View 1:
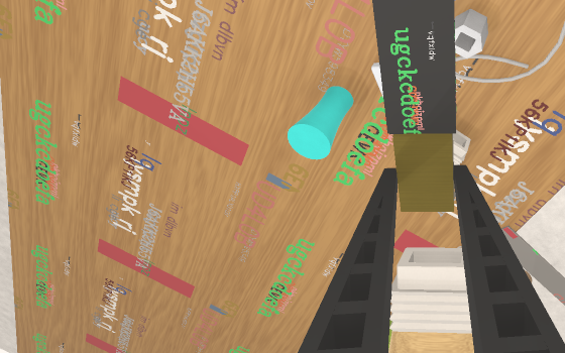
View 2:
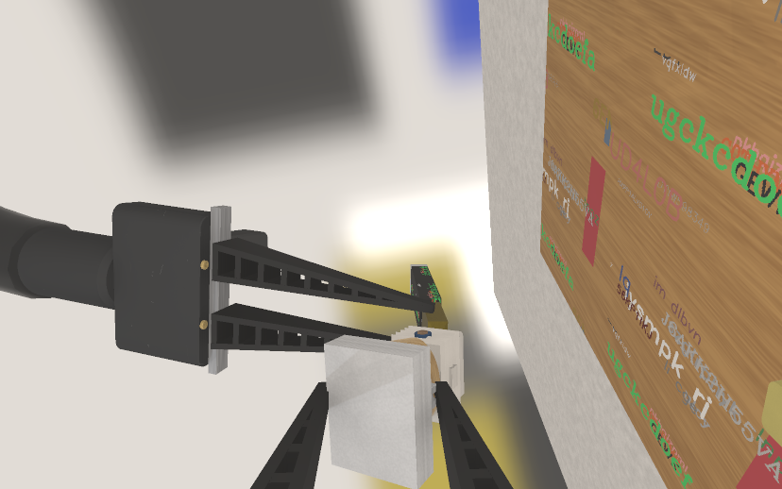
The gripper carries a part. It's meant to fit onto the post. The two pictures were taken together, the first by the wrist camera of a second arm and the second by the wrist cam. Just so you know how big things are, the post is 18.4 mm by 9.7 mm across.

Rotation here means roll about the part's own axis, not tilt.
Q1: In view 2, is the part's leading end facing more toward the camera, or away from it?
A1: away
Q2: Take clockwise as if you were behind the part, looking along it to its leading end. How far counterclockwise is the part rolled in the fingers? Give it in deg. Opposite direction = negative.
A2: 4
